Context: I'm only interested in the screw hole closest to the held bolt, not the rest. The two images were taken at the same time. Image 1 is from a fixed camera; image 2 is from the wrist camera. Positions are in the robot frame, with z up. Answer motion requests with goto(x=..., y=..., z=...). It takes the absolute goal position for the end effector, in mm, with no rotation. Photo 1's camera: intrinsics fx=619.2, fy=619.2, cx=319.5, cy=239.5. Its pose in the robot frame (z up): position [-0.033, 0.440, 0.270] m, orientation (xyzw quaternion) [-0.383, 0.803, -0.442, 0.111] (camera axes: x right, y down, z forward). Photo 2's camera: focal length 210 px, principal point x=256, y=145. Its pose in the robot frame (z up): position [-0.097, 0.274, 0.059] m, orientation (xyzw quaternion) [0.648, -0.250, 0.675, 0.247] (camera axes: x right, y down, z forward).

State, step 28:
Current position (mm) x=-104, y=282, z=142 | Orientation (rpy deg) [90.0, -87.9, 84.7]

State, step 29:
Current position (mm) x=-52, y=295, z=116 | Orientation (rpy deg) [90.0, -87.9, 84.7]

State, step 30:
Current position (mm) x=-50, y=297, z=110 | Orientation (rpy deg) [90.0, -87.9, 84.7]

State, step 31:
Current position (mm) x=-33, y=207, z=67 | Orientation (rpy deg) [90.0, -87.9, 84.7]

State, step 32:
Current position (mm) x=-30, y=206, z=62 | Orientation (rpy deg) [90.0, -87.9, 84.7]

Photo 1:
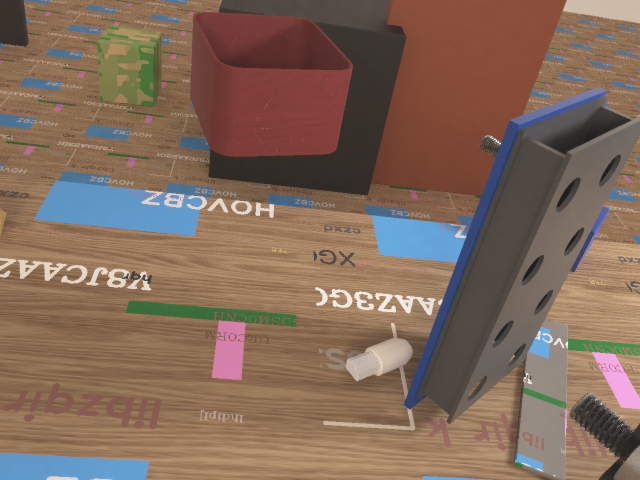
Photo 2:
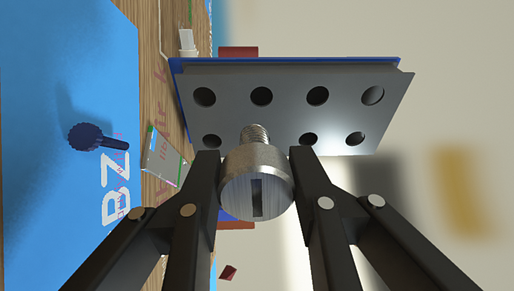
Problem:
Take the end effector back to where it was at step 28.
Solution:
goto(x=-104, y=282, z=142)
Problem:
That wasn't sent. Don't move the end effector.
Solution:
goto(x=-30, y=206, z=62)
